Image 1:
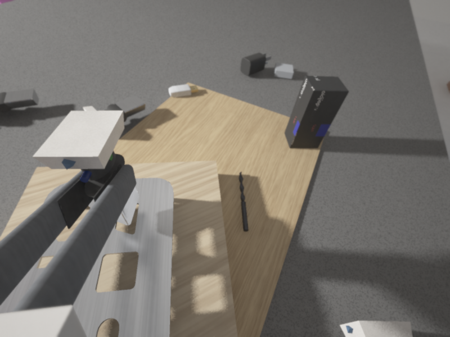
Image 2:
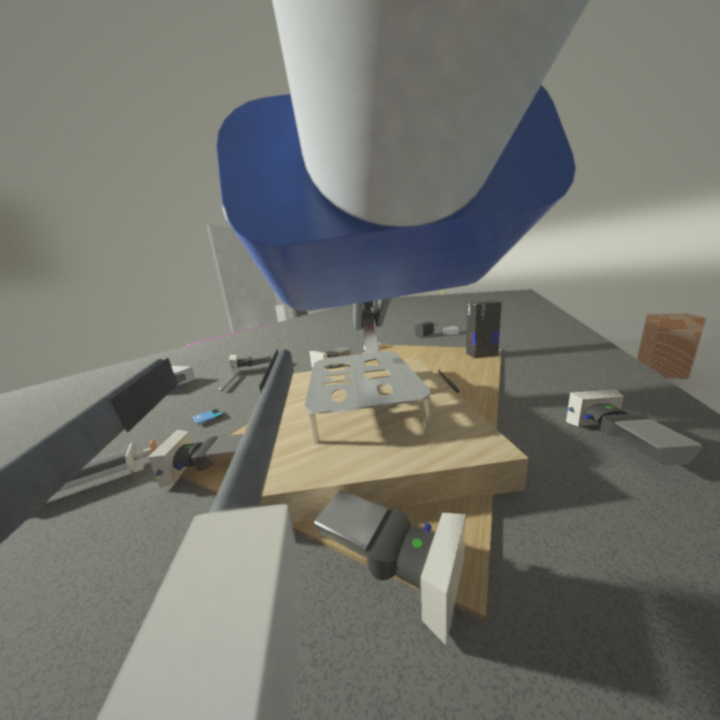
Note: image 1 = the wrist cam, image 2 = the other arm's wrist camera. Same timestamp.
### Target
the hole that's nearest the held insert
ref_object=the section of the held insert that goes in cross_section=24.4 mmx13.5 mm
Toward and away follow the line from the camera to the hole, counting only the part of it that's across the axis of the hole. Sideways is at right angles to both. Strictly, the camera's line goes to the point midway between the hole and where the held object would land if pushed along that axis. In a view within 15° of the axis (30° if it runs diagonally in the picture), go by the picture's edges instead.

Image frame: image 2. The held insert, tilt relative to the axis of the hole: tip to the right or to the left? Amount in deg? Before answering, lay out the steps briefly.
Tip at [372, 351]
30 mm back along its center line: [368, 321]
If it were straight, that would be at [370, 321]
The difference has a component of 2.0 px to the left
At about 1.02 px/mm, that's 2.0 / 1.02 = 2.0 mm
Its tail end leans asin(2.0 / 30) = 4° that way, so its tip points to the right
So: 4° right
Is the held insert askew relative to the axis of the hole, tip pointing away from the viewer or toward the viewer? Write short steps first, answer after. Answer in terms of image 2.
If it were straight, the held insert would be seen about 75° from end-on
It's seen about 79° from end-on
Its tail end leans 79 - 75 = 4° away from the viewer, so its tip points toward the viewer
So: toward
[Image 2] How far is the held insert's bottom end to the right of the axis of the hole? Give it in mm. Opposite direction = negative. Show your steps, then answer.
Tip at [372, 351], hole at [371, 362]
Gap along the axis ≈ 11.8 mm
Pushed straight in, it lands at [373, 362]
Its miss has a component of 1.9 px to the right
Scale that way ≈ 0.98 px/mm
Offset = 1.9 / 0.98 = 1.9 mm
So: 1.9
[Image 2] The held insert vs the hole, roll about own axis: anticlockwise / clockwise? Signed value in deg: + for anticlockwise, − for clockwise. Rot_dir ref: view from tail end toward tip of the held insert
-6
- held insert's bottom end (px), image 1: [125, 210]
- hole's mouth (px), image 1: [126, 218]
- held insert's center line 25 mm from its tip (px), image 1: [112, 185]
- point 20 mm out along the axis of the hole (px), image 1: [118, 203]
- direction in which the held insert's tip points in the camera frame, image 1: [0.00, 0.69, 0.72]
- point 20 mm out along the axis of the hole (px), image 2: [370, 343]
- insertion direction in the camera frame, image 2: [0.09, 0.95, 0.29]
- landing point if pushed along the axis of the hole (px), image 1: [129, 218]
